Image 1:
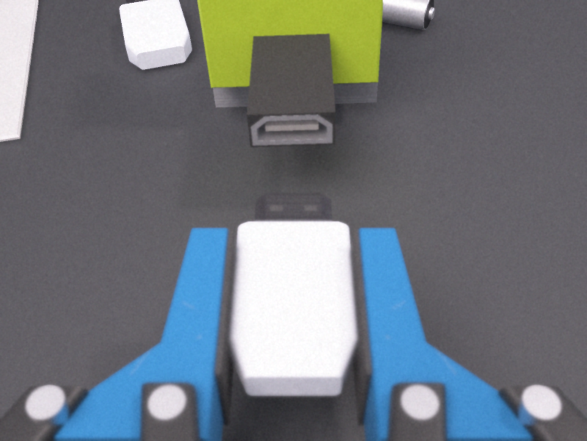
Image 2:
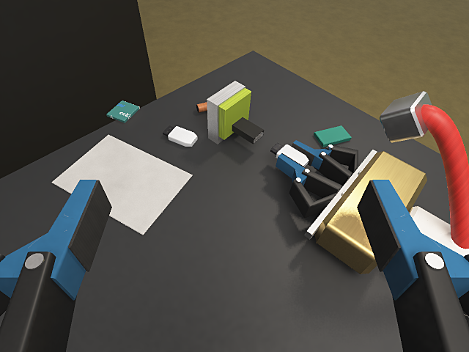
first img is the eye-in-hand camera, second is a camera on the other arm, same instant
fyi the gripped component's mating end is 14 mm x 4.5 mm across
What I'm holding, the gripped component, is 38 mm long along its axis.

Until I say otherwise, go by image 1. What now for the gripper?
Roll the gripped component 2° counterclockwise, as seen from its rear end. Then slide it straight in.
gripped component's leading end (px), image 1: (293, 200)
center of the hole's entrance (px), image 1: (291, 130)
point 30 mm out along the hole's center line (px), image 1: (291, 236)
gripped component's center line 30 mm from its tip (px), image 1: (293, 336)
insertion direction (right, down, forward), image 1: [0.00, -0.72, 0.69]
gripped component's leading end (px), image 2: (274, 146)
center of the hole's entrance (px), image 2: (258, 137)
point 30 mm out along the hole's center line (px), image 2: (281, 150)
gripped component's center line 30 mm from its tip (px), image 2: (297, 161)
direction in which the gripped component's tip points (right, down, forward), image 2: [-0.76, -0.53, 0.38]
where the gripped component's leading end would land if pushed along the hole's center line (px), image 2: (258, 136)
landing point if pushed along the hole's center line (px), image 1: (293, 130)

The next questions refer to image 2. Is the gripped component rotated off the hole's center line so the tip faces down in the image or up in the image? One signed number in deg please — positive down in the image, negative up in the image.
0
